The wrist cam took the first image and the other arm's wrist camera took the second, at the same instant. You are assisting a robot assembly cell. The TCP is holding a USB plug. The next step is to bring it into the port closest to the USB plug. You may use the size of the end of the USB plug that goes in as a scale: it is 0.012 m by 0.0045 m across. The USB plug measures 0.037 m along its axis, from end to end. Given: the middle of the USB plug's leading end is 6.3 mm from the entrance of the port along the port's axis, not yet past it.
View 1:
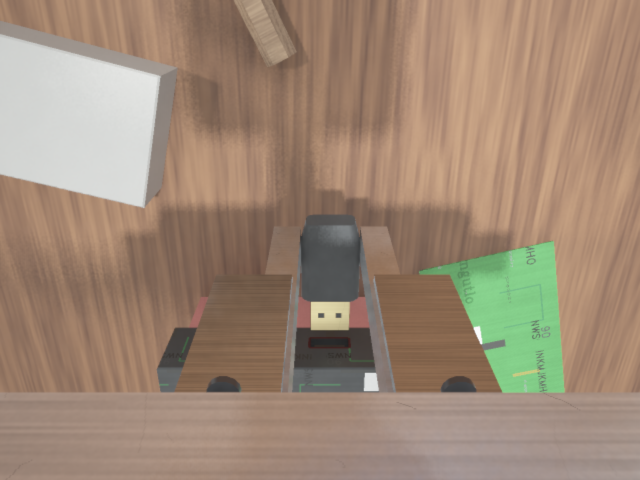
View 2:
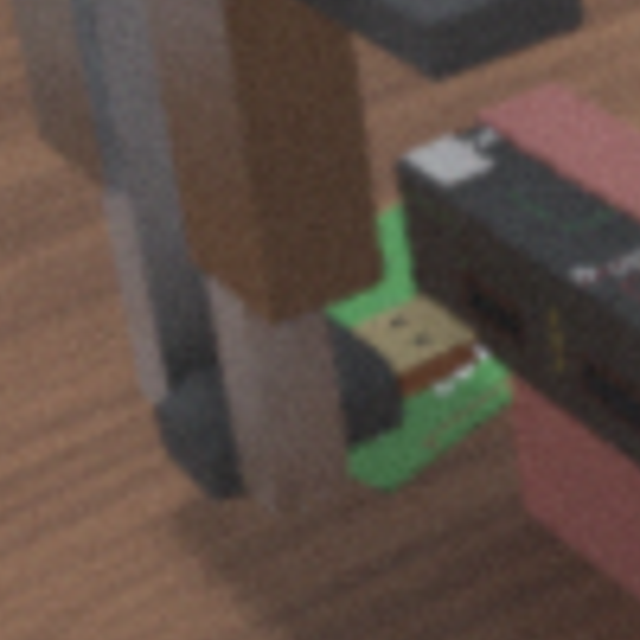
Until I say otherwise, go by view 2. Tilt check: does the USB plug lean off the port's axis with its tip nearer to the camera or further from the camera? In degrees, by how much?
0°
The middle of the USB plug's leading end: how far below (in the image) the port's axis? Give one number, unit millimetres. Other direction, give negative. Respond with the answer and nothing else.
0
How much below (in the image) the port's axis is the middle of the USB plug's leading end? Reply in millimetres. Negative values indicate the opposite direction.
0
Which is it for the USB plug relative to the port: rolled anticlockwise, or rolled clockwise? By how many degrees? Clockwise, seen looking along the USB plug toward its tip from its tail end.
0°
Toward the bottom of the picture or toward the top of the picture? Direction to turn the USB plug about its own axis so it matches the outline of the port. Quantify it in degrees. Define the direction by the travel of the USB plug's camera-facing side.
0°
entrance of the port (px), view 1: [329, 342]
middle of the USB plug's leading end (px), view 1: [329, 326]
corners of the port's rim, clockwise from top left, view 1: [310, 338], [348, 338], [348, 347], [310, 347]
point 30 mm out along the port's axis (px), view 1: [330, 259]
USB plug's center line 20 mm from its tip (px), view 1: [330, 270]
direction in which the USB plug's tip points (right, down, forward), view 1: [0.00, 0.91, 0.42]
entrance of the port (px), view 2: [493, 309]
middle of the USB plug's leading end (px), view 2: [451, 329]
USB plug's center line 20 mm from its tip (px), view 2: [309, 395]
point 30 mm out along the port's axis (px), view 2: [281, 407]
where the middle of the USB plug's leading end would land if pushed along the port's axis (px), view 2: [493, 309]
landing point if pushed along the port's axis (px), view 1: [329, 342]
